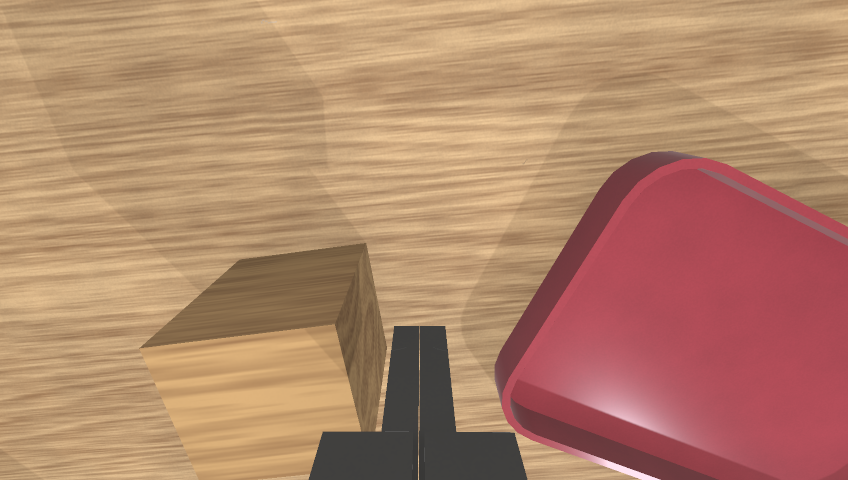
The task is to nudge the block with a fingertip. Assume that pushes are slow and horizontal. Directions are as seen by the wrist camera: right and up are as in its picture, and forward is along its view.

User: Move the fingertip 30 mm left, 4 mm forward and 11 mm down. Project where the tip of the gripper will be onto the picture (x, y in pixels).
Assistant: (320, 389)

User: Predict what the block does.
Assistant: It slides, and turns clockwise by about 10° (seen from above).

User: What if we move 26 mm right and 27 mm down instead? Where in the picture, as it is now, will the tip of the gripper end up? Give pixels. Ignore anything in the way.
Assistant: (508, 448)
